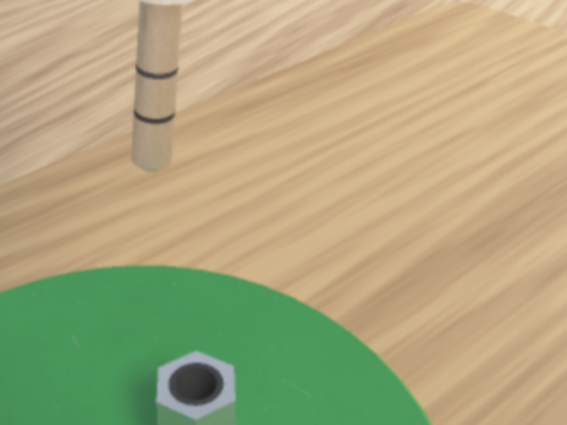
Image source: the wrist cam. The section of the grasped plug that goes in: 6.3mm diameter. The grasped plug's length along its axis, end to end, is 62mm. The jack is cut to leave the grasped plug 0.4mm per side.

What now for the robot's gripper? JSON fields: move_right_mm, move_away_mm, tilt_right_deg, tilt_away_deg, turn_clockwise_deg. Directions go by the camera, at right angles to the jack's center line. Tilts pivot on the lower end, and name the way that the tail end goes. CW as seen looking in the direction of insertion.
{"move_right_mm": 5.6, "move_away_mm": -0.6, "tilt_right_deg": -5, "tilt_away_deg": 4, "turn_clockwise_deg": 0}
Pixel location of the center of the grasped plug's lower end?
(151, 163)
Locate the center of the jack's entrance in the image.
(196, 383)
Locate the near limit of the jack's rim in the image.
(197, 400)
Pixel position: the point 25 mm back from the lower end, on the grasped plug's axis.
(160, 16)
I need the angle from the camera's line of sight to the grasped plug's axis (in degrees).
55 degrees
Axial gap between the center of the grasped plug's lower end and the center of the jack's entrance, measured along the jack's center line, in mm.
40.6 mm
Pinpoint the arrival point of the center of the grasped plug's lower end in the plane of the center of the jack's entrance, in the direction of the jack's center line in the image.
(162, 382)
